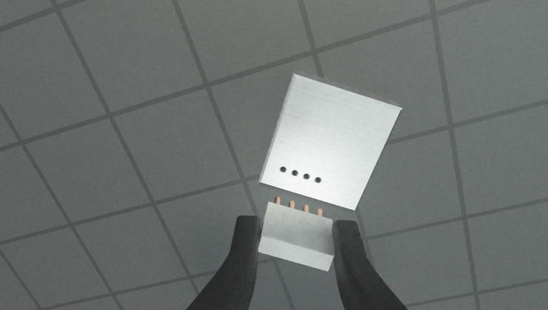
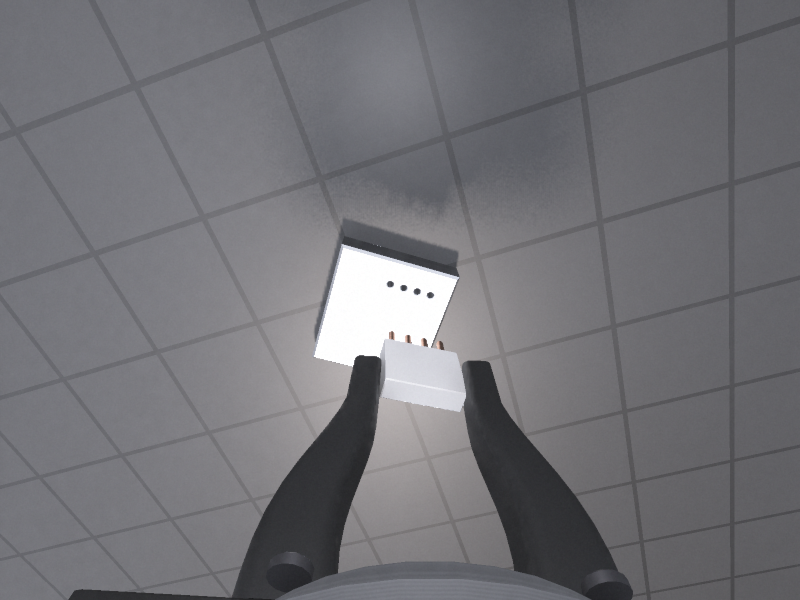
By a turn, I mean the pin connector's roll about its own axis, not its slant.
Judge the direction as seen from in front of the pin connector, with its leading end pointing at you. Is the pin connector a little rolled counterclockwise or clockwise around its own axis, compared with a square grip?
Counterclockwise

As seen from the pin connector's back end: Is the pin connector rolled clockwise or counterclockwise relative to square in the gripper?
Clockwise
